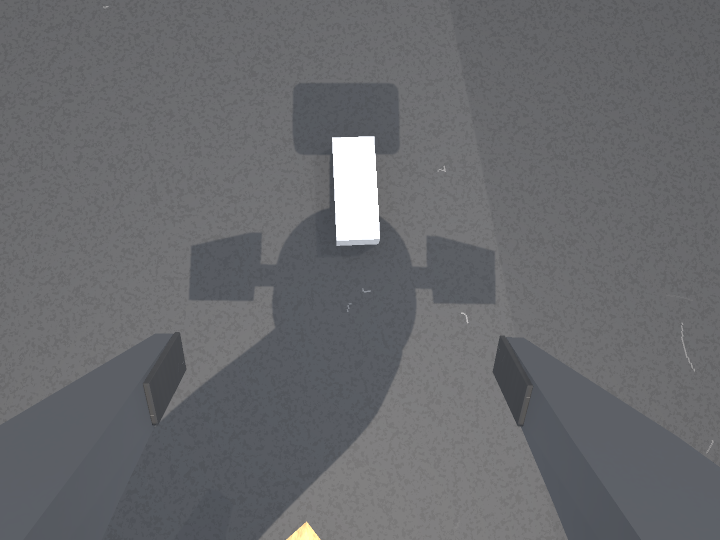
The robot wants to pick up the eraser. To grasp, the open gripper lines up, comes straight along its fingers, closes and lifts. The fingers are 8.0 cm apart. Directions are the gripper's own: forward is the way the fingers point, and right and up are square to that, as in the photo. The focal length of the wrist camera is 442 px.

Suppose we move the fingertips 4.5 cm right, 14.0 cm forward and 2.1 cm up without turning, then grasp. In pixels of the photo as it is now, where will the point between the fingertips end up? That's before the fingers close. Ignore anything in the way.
(430, 159)

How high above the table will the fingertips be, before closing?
0.9 cm

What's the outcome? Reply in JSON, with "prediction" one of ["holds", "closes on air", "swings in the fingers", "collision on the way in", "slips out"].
{"prediction": "collision on the way in"}
